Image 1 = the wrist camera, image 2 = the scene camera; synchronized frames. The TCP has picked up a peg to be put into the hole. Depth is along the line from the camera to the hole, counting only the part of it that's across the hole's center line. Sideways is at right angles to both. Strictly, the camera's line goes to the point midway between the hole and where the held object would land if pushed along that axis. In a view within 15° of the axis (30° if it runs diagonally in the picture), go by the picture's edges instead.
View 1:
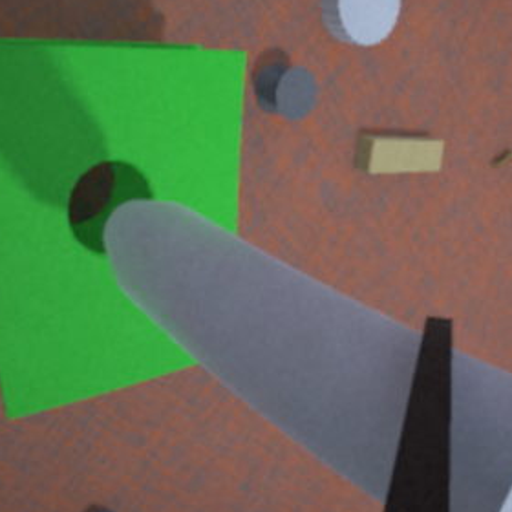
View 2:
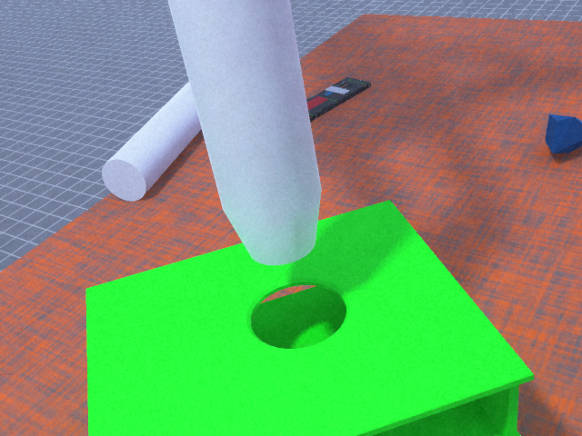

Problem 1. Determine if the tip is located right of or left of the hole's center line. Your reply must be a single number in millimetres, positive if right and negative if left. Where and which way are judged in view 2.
-0.6
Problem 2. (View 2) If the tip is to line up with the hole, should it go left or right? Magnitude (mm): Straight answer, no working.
0.6 mm right
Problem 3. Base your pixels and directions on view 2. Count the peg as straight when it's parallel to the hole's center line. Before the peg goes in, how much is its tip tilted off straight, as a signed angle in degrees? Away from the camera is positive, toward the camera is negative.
-3°
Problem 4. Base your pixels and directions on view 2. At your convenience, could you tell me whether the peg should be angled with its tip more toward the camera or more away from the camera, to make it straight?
Away
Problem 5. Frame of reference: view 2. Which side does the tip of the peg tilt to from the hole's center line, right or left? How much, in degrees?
1 deg right
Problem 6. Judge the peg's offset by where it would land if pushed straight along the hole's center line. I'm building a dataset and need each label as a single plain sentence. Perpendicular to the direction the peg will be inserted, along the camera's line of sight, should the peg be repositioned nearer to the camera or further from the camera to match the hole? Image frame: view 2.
It should be repositioned nearer to the camera.
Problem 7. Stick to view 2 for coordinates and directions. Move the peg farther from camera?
No
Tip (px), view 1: x=135, y=234
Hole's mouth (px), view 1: x=112, y=208
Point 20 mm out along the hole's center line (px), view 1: x=139, y=227
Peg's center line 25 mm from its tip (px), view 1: x=174, y=264
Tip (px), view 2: x=282, y=245
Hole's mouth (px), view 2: x=297, y=311
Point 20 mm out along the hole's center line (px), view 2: x=287, y=262
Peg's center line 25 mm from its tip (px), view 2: x=266, y=173
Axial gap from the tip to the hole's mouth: 24.1 mm
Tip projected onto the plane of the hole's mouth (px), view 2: x=294, y=304
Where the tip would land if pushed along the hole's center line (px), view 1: x=103, y=210
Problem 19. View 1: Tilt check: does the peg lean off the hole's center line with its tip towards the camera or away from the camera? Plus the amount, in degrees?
2 deg away
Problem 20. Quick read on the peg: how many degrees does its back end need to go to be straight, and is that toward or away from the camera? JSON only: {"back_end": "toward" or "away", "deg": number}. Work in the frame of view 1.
{"back_end": "away", "deg": 2}
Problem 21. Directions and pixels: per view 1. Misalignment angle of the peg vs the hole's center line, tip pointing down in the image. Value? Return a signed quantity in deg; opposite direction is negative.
-2
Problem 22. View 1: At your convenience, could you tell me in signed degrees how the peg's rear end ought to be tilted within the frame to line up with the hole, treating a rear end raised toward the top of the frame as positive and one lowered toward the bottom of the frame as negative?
+2°
